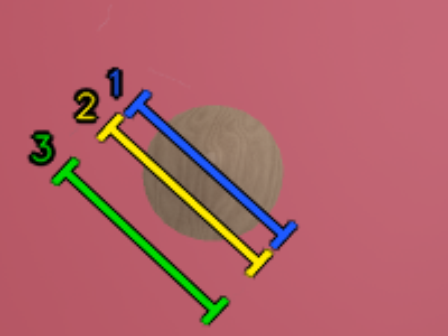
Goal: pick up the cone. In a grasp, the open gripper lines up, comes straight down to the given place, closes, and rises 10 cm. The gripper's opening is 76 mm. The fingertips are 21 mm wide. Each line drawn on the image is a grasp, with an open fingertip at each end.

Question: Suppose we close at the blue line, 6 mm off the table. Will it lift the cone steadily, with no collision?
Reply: No.
